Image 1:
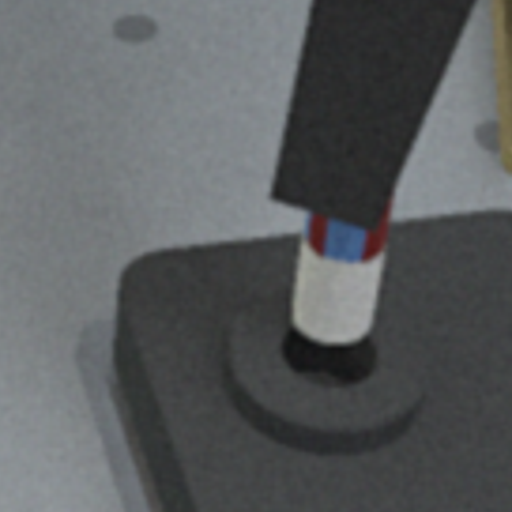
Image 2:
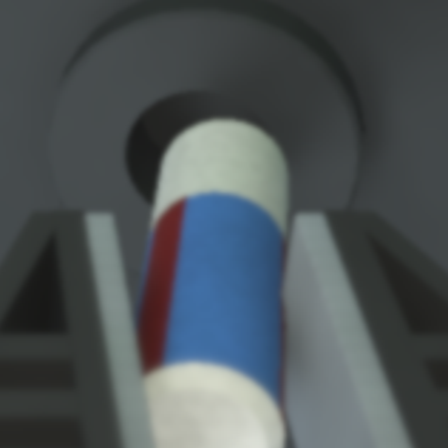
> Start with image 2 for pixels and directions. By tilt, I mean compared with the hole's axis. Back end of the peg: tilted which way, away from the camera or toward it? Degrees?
Toward the camera, 2°

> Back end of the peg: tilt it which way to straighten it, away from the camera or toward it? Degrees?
Away from the camera, 2°

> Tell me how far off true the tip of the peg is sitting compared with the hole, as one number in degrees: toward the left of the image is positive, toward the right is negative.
2°

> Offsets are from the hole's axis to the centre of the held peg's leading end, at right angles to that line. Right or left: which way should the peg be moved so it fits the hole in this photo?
left

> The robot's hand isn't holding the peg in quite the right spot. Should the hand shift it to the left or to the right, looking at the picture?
It should shift it to the left.

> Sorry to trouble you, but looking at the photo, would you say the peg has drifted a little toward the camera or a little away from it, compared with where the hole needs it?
toward

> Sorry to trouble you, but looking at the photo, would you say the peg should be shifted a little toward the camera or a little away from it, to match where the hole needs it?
away
